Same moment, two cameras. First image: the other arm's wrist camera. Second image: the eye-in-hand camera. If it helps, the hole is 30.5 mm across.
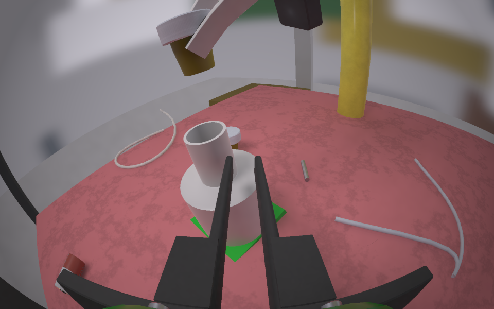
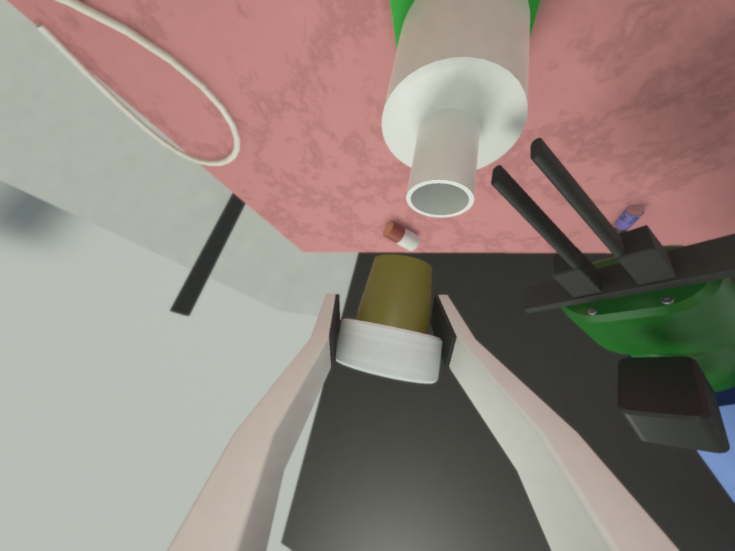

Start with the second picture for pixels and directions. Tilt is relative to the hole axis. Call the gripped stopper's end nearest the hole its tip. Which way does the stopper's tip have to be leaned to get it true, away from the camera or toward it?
Away
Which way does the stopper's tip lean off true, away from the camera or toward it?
Toward
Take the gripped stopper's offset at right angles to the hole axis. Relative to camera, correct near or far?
Far
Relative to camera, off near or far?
Near
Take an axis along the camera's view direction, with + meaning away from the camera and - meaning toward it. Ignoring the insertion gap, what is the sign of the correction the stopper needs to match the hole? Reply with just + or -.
+
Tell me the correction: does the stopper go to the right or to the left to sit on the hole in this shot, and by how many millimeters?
To the right, 13 millimeters
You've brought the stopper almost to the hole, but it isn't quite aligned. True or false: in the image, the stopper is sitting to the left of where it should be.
True
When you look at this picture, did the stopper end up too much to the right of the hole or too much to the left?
left
